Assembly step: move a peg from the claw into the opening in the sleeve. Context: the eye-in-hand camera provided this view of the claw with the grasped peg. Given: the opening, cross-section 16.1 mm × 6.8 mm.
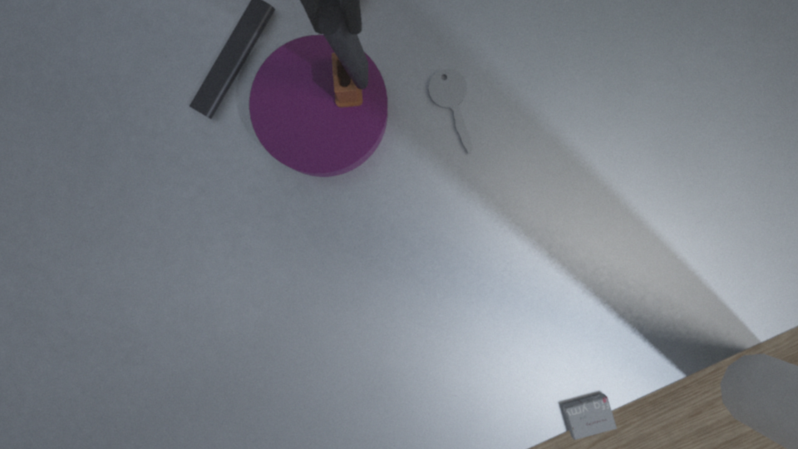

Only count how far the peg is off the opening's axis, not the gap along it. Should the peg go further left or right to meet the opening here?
left

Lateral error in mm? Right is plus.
8.8 mm

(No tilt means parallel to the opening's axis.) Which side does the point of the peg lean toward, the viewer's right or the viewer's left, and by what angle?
The viewer's right, 5°

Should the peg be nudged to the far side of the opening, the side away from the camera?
Yes

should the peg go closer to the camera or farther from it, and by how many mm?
farther from the camera, 6.3 mm

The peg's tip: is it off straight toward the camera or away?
Away, by 5°.

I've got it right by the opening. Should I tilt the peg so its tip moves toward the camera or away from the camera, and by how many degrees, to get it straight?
Tip toward the camera, 5°

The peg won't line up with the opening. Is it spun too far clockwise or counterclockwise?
It's spun 6° too far clockwise.
